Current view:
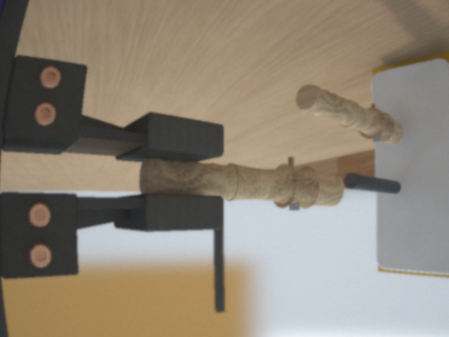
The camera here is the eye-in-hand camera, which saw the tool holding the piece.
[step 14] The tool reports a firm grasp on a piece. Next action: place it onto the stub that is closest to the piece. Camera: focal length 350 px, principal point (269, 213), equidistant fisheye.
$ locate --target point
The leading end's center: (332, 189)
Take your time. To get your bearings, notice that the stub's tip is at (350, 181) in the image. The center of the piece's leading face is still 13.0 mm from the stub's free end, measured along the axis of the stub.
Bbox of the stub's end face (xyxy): [343, 172, 357, 189]
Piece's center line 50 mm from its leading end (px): (210, 180)
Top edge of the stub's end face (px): (351, 172)
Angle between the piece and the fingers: 9.8 degrees
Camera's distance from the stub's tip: 14.4 cm
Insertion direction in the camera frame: [0.72, 0.00, 0.70]
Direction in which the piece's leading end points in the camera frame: [0.82, 0.01, 0.57]
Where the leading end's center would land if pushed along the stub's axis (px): (350, 191)

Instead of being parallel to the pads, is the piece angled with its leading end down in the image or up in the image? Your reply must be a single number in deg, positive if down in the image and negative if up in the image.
0.8

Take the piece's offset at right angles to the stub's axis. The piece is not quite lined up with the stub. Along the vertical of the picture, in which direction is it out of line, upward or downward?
Downward

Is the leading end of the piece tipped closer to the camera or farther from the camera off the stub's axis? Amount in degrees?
Closer, 9.8 degrees

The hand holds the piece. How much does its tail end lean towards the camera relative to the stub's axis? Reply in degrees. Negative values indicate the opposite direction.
-9.8
